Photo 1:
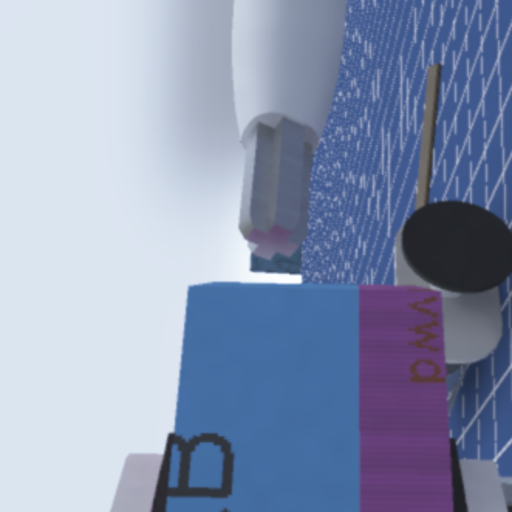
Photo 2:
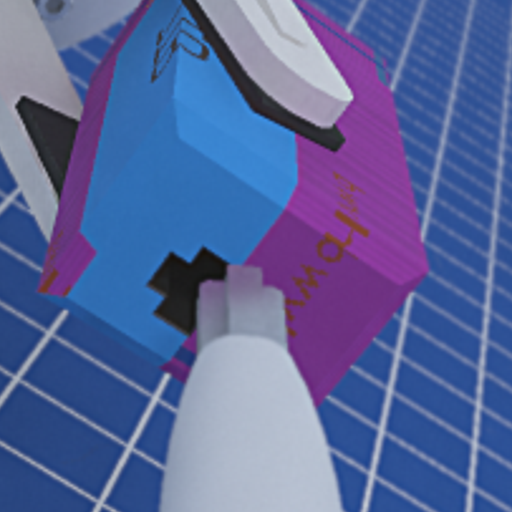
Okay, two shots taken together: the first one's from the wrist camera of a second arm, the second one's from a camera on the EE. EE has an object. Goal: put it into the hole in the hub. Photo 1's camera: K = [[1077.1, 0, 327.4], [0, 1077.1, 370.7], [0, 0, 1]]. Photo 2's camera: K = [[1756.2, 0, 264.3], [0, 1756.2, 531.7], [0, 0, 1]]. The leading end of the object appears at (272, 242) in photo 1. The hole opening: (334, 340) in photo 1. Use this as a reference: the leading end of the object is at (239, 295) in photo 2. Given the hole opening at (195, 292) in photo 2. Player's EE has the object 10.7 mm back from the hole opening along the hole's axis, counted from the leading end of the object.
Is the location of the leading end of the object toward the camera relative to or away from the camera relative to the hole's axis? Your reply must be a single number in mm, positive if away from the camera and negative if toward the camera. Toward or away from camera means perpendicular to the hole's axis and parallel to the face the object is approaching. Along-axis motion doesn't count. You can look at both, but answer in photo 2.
-4.8

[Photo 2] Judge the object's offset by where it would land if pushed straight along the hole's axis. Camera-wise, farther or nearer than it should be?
Nearer

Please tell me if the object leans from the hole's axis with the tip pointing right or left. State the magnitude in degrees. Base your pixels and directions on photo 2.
left, 1°

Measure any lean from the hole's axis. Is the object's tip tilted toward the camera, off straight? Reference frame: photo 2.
Yes.

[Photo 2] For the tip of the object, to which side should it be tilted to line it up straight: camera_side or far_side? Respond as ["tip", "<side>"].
["tip", "far_side"]

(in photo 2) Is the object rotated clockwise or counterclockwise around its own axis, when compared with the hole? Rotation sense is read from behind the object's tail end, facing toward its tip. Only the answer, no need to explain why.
counterclockwise

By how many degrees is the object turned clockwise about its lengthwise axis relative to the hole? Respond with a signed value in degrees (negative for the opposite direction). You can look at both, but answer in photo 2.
-28
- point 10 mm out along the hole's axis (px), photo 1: (335, 248)
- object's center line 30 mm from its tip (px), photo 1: (288, 30)
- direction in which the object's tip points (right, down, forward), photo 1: [-0.03, 0.83, -0.56]
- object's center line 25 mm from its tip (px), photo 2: (245, 479)
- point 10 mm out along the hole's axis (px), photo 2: (192, 348)
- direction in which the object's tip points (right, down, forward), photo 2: [-0.03, -0.57, 0.82]
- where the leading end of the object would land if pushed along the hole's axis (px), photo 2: (240, 238)
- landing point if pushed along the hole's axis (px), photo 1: (267, 340)
